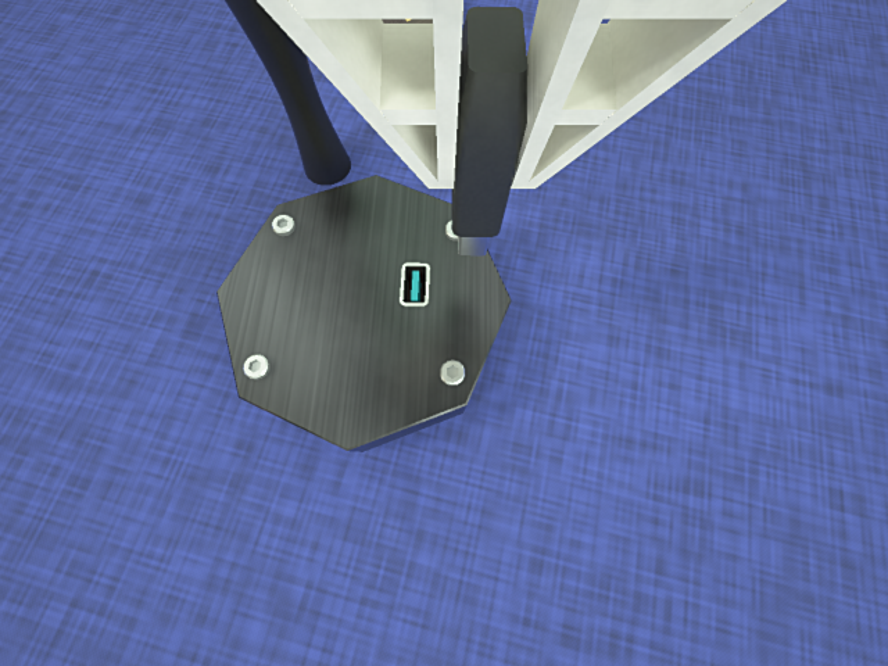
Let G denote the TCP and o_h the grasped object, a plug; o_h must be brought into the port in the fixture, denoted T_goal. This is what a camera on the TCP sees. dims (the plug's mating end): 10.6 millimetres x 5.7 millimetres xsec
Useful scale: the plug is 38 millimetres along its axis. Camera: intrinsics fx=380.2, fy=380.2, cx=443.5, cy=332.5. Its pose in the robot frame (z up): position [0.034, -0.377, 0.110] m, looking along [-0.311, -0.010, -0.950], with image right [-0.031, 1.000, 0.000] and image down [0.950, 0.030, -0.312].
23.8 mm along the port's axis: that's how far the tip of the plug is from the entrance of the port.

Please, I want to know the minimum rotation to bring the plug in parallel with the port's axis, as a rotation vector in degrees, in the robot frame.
[0, 0, 0]

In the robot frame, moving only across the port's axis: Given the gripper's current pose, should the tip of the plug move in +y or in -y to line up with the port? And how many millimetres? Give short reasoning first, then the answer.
Move right ≈ -13.3 mm, along [-0.05, 1.00, 0.00]
Move away from the camera ≈ 0.2 mm, along [-1.00, -0.05, 0.00]
y: -13.3 × 1.0 + 0.2 × -0.05 = -13.3 mm
Final answer: -y, 13.3 mm

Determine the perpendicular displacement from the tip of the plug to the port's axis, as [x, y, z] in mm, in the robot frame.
[0.5, -13.3, 0.0]

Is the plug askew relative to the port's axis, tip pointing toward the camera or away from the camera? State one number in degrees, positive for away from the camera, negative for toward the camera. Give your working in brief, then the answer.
If it were straight, the plug would be seen about 33° from end-on
It's seen about 33° from end-on
Its upper end leans 33 - 33 = 0°
Final answer: 0

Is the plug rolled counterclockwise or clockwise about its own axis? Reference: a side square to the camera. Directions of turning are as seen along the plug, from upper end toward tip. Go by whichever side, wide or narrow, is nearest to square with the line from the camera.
Counterclockwise

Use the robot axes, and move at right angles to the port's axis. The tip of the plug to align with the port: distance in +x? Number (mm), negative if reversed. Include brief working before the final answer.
Move right ≈ -13.3 mm, along [-0.05, 1.00, 0.00]
Move away from the camera ≈ 0.2 mm, along [-1.00, -0.05, 0.00]
x: -13.3 × -0.05 + 0.2 × -1.0 = 0.5 mm
Final answer: +0.5
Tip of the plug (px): x=471, y=233
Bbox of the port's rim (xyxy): [402, 265, 427, 303]
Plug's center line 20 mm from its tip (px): x=480, y=160
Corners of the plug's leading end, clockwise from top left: x=457, y=211, x=484, y=211, x=486, y=256, x=457, y=256
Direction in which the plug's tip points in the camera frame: [0.00, 0.32, 0.95]
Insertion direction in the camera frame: [0.00, 0.31, 0.95]
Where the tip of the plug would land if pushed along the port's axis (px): x=465, y=283
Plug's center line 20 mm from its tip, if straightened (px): x=480, y=161
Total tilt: 0°
